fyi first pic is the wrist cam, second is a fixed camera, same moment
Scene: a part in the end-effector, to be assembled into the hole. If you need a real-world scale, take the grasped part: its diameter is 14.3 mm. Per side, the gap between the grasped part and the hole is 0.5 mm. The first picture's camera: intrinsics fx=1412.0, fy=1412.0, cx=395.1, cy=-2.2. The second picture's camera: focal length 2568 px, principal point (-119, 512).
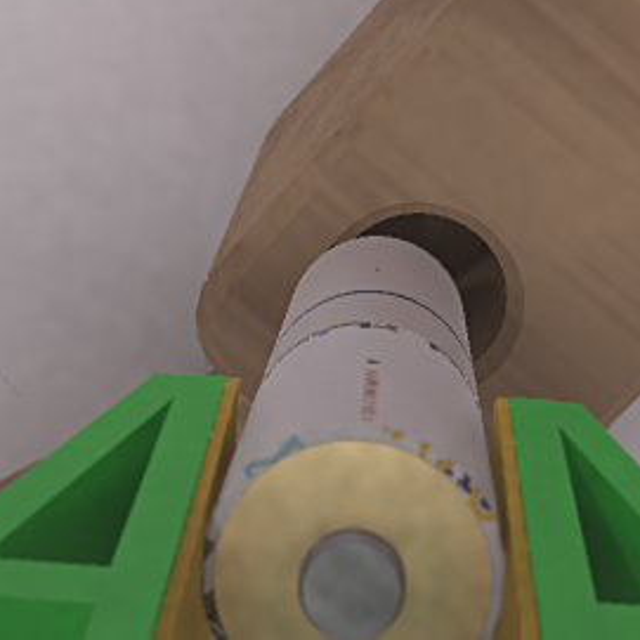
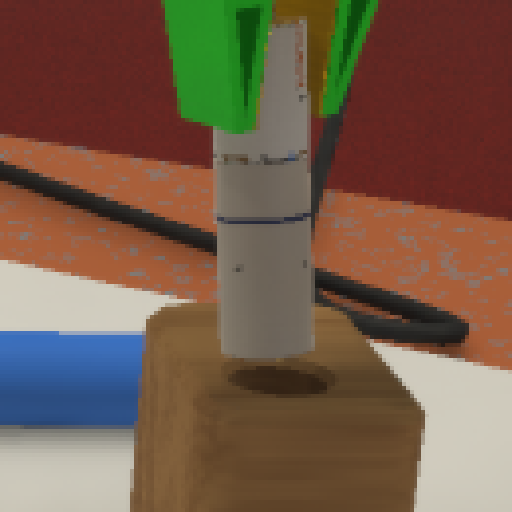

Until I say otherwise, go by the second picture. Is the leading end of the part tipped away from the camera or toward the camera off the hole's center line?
toward

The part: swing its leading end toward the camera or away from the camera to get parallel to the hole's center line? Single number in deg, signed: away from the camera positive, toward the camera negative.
6

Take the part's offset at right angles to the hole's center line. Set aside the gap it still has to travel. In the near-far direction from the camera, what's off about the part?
It's too near the camera.

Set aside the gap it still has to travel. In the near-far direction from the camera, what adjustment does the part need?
Move it farther from the camera.

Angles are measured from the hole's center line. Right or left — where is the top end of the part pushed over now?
It is pushed over to the left.
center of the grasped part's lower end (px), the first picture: (376, 322)
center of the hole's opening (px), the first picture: (418, 303)
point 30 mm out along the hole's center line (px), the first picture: (415, 484)
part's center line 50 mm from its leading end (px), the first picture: (352, 579)
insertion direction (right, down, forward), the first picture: [0.02, -0.17, 0.98]
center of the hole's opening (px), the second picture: (278, 375)
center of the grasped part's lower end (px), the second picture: (267, 350)
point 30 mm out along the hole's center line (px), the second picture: (298, 187)
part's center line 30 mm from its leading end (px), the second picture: (261, 155)
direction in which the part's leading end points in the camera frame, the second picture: [0.07, 0.96, 0.28]
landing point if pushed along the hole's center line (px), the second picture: (264, 379)
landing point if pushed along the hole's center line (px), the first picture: (378, 300)
